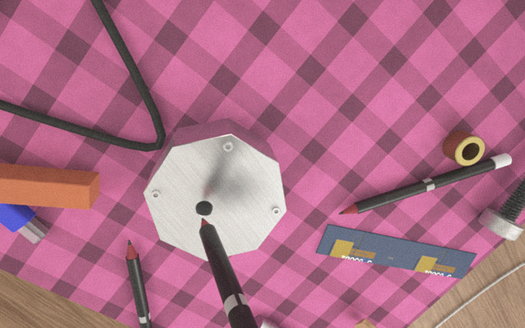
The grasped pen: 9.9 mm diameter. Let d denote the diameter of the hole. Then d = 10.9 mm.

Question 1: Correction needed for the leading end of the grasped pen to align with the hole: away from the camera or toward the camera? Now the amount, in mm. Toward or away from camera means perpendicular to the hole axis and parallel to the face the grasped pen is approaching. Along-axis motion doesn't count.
0 mm
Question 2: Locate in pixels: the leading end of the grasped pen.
(202, 218)
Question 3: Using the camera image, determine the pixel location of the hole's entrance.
(204, 208)
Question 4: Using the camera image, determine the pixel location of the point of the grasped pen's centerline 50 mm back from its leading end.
(222, 269)
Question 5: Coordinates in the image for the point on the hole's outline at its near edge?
(204, 201)
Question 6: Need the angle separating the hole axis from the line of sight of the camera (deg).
29 degrees
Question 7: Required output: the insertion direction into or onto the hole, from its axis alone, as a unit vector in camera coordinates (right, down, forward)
[-0.13, -0.37, 0.92]
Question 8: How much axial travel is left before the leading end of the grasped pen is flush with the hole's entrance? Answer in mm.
12 mm
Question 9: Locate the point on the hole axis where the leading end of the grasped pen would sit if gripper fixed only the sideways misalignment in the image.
(203, 218)
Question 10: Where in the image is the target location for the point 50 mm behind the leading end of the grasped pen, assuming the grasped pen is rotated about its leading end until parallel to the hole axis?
(199, 272)
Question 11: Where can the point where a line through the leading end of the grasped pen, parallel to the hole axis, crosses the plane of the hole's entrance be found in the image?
(202, 208)
